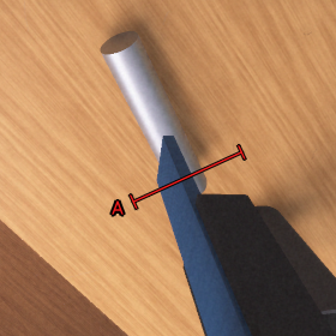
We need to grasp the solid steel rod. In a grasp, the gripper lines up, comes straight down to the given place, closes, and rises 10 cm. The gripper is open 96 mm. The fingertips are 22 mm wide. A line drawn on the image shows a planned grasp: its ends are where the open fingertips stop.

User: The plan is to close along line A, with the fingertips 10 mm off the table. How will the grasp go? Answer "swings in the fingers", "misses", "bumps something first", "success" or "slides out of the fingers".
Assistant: swings in the fingers
